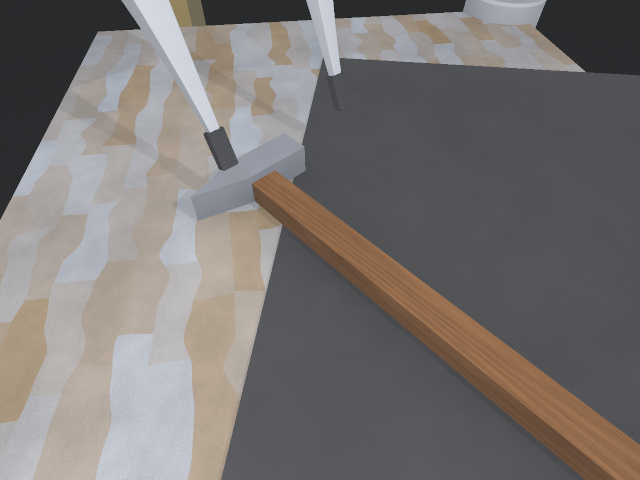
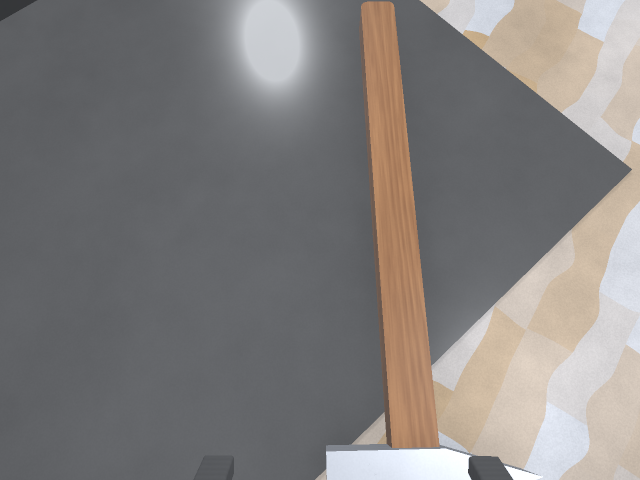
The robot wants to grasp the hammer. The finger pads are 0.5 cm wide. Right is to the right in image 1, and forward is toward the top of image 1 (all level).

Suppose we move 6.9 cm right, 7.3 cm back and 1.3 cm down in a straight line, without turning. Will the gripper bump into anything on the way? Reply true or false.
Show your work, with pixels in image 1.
Path of the gripper's tip: (290, 134) to (406, 230)
Height above the table: 3.4 cm to 2.1 cm
Nothing is in the way.
Answer: false
